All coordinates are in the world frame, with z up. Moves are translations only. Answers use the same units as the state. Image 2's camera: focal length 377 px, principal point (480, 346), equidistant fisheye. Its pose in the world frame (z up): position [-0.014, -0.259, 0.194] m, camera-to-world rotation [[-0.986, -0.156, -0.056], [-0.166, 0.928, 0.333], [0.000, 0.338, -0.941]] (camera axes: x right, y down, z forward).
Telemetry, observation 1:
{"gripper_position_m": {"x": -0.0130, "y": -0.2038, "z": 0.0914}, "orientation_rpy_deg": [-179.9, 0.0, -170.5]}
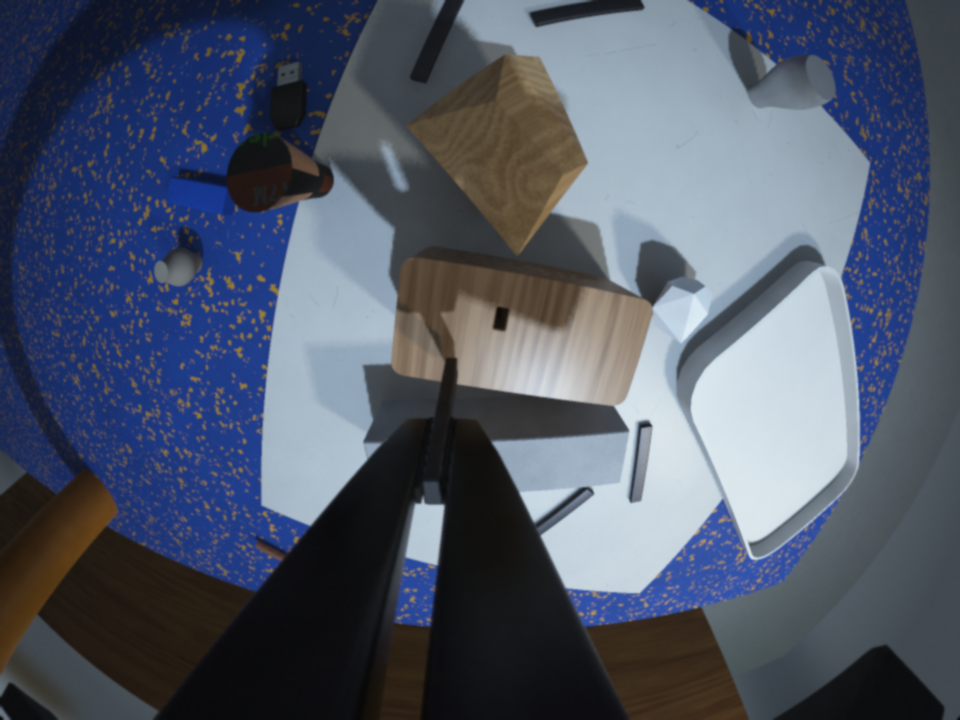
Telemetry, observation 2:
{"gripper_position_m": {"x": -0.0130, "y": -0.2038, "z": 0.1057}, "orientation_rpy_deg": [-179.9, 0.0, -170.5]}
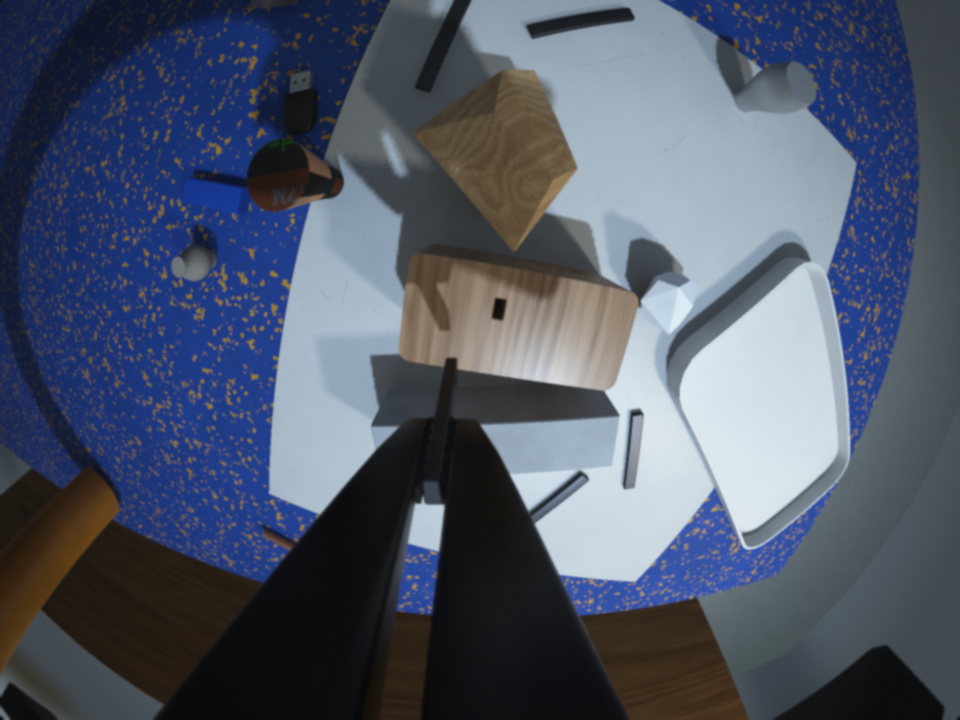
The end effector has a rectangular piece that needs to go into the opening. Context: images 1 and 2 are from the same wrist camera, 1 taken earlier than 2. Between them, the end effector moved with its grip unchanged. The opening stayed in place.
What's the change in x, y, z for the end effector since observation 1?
{"x": 0.0000, "y": 0.0000, "z": 0.0143}
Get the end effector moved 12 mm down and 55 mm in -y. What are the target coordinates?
{"x": -0.0130, "y": -0.2588, "z": 0.0937}
